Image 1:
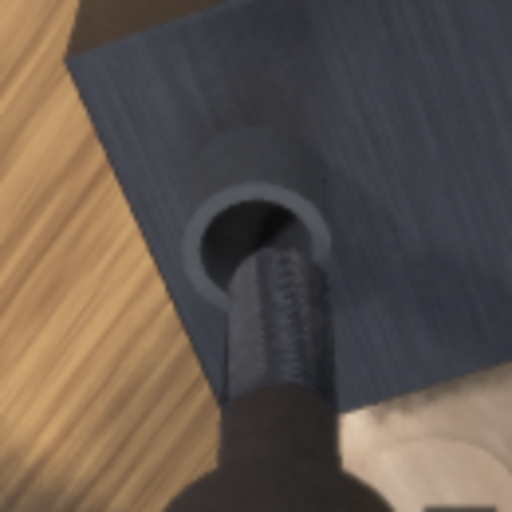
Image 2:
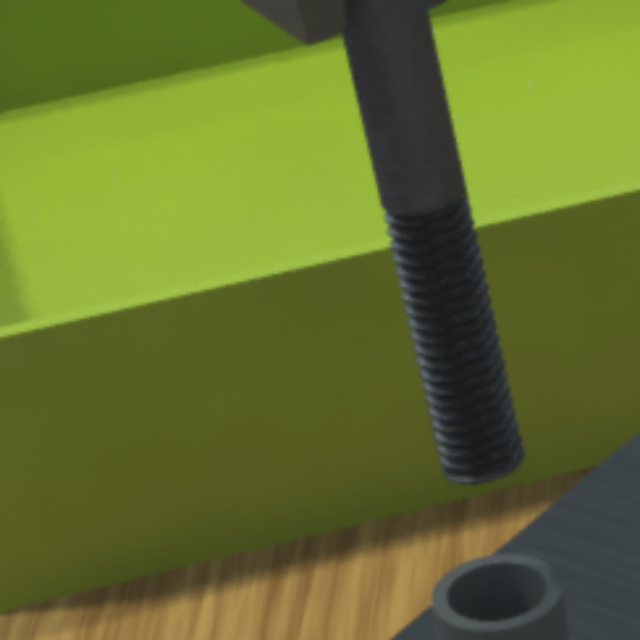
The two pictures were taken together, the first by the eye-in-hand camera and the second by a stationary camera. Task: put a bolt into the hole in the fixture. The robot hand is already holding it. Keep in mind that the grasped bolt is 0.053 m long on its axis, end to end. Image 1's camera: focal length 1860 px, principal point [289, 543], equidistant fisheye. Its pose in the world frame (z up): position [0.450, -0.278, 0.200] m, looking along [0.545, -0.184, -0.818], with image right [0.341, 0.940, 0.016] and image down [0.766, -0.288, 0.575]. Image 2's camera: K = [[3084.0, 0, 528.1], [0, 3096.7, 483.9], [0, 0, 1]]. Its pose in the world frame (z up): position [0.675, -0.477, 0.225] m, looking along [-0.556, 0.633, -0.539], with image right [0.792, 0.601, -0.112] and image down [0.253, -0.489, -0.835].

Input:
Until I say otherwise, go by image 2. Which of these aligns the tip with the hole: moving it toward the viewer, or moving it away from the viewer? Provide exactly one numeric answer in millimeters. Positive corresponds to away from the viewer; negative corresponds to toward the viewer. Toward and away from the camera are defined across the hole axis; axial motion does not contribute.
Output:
-3
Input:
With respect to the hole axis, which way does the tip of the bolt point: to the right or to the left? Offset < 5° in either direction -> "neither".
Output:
neither
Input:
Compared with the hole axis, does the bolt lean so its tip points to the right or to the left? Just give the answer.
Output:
Right
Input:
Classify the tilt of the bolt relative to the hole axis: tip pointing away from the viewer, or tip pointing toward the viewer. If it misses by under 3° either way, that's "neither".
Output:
Toward
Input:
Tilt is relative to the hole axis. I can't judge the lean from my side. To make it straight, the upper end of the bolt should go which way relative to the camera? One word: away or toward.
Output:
toward
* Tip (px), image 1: [279, 292]
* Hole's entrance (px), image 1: [256, 251]
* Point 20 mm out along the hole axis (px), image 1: [257, 370]
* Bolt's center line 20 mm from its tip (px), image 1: [279, 395]
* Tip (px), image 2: [483, 465]
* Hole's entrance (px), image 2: [496, 591]
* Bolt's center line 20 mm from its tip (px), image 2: [439, 268]
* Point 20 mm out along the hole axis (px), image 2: [470, 409]
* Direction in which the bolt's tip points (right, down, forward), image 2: [0.19, 0.87, 0.45]
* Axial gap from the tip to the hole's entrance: 12 mm
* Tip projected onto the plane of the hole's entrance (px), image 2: [499, 573]
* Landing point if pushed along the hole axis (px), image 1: [278, 225]
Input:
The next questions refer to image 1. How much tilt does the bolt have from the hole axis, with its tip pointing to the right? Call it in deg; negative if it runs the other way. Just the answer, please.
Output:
1
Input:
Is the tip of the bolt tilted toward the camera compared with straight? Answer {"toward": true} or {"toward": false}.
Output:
{"toward": false}
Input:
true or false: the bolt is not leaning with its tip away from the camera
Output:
false
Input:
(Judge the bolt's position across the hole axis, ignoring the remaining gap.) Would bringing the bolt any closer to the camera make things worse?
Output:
Yes
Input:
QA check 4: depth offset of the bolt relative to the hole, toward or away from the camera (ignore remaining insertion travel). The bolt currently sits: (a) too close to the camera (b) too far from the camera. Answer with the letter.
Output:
a
